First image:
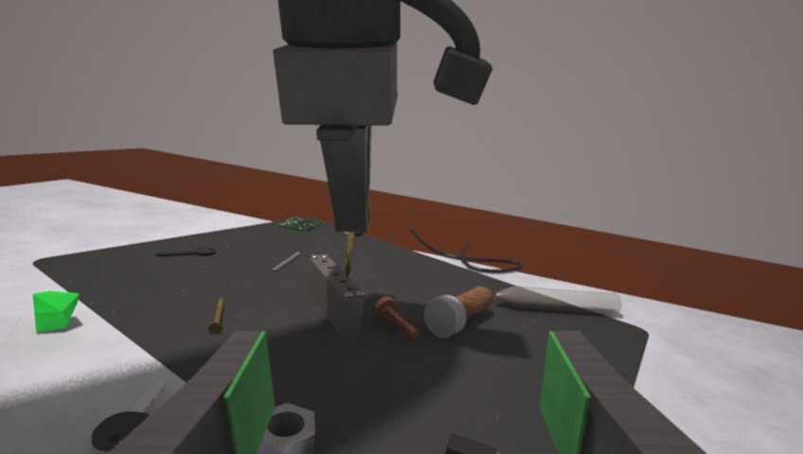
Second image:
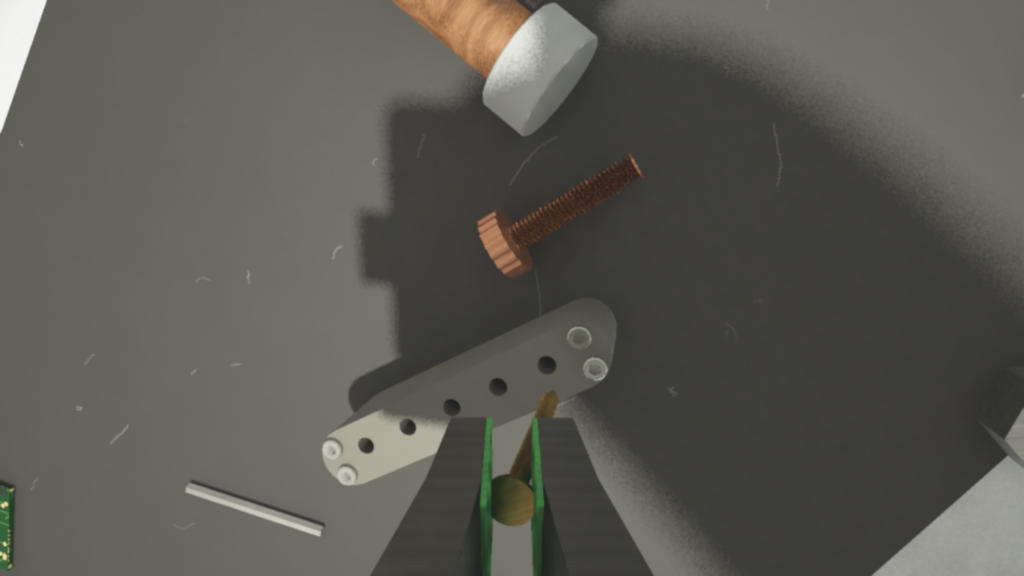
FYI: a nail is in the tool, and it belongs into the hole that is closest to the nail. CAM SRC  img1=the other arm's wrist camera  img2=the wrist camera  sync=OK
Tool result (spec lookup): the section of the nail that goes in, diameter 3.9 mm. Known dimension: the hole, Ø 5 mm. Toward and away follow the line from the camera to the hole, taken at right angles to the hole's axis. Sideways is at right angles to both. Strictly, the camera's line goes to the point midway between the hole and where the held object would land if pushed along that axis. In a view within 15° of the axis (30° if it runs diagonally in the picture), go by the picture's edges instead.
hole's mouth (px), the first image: (350, 289)
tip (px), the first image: (346, 278)
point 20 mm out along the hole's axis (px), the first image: (352, 263)
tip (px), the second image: (554, 391)
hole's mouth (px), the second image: (546, 365)
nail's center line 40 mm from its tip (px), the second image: (519, 478)
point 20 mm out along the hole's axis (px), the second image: (532, 395)
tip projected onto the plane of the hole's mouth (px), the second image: (559, 377)
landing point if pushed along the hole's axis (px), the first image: (345, 290)

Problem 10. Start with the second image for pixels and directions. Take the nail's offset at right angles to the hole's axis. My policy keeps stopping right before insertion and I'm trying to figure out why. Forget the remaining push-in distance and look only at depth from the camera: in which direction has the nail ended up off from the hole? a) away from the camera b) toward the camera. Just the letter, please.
a

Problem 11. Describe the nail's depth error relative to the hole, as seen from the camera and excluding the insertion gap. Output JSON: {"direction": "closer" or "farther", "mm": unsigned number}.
{"direction": "farther", "mm": 1.5}
